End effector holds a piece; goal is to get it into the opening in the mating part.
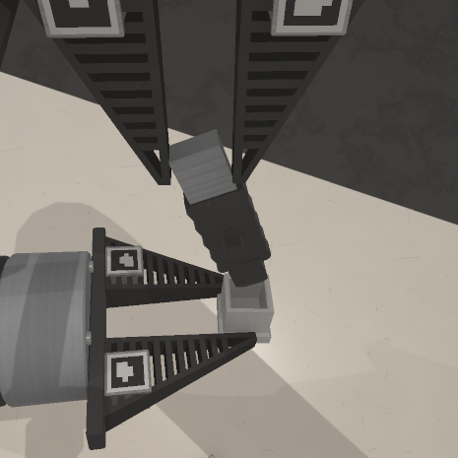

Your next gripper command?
Tilt the piece's tail end 21° right and 8° to the far side, pivoting on its tip. Roll it 5° clockwise, as seen from its tail end. Shift the piece 1.6 mm to the near side. Then slide it straight in.

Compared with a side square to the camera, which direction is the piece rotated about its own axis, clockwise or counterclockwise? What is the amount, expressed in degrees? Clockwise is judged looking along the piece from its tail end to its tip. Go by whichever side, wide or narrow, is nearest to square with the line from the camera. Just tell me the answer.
10° clockwise

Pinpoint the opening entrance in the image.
[248, 292]

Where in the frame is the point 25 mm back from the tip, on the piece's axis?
[235, 239]

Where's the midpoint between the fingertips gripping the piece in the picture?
[201, 177]

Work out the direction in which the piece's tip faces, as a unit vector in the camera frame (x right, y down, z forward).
[0.31, 0.62, 0.72]

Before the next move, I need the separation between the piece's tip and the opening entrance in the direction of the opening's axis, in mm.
8.9

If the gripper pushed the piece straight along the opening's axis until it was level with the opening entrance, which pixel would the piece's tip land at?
[249, 289]

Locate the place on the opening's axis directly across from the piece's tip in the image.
[251, 279]

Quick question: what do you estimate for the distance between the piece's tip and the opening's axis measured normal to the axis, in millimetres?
1.6
